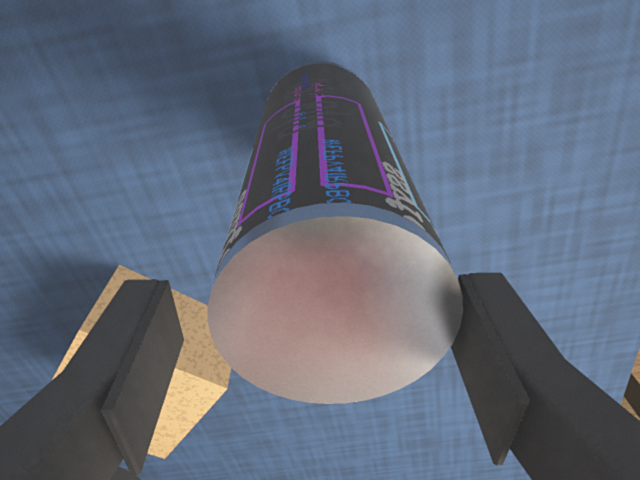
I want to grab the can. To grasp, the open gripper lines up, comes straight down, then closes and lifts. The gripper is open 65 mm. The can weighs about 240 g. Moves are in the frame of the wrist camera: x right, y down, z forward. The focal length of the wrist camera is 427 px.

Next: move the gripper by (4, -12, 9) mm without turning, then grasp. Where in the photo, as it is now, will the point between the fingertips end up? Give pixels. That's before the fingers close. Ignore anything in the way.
(330, 254)

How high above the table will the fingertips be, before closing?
109 mm

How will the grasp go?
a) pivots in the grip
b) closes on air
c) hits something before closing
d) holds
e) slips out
d

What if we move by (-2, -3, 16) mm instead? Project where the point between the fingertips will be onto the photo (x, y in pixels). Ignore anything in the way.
(307, 288)

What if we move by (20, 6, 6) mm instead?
(395, 328)

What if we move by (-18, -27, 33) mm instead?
(259, 204)

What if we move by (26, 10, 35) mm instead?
(396, 320)
